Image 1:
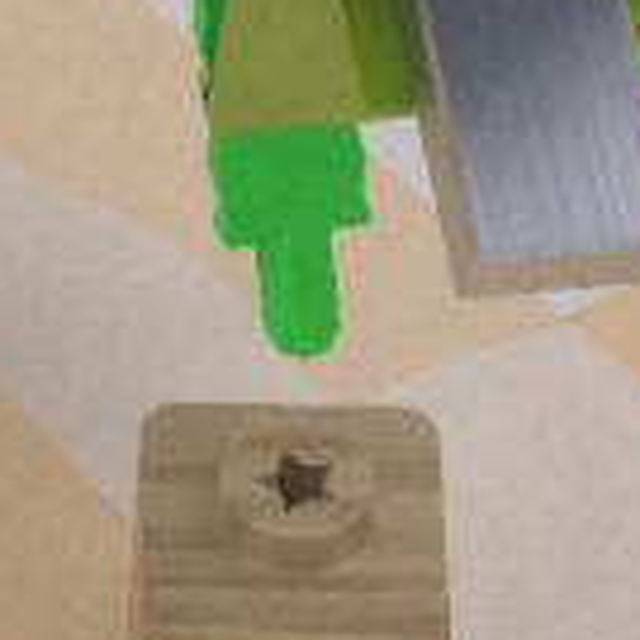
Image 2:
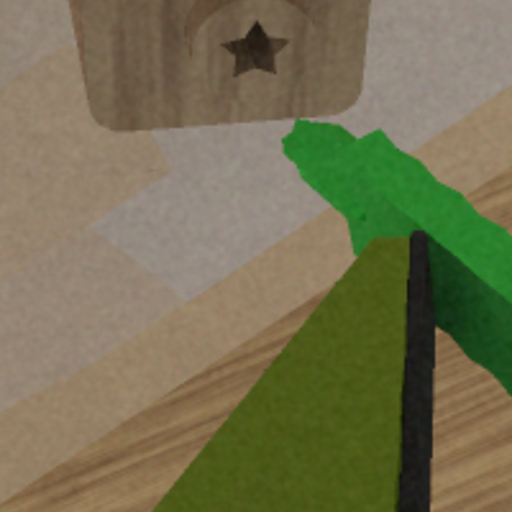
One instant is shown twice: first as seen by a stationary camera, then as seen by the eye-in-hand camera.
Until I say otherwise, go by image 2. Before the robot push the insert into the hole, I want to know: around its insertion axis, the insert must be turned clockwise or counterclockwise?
Clockwise
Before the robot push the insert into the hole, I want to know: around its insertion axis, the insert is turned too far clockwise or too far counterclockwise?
Too far counterclockwise
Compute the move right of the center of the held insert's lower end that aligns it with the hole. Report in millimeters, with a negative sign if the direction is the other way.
-1.3
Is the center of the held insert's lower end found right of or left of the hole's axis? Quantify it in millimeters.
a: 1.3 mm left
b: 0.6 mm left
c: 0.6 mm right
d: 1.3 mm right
d
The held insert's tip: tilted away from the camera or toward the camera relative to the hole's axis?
Away
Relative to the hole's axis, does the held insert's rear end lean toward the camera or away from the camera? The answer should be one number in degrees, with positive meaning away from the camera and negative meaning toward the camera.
-2
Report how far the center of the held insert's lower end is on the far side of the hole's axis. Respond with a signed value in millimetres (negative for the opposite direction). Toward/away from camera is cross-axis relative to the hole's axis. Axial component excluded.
0.2
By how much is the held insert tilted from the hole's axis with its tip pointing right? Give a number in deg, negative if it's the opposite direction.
-21
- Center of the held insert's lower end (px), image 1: x=306, y=351
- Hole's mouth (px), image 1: x=298, y=481
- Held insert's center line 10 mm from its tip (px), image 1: x=293, y=225
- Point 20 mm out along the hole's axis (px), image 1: x=315, y=285
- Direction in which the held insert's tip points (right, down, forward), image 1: [0.12, 0.86, 0.50]
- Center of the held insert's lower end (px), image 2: x=299, y=135
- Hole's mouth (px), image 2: x=255, y=51
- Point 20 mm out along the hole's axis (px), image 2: x=305, y=199
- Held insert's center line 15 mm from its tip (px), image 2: x=402, y=223
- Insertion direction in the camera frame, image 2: [-0.32, -0.73, 0.61]
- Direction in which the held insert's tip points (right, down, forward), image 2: [-0.63, -0.54, 0.56]
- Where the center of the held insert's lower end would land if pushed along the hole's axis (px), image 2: x=269, y=49
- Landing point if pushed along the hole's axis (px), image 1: x=296, y=469
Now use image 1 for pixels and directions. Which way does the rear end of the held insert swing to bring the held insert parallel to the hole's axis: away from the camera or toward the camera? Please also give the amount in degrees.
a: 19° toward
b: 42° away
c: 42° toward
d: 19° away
a
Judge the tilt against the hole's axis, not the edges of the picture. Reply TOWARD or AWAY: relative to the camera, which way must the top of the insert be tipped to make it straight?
TOWARD
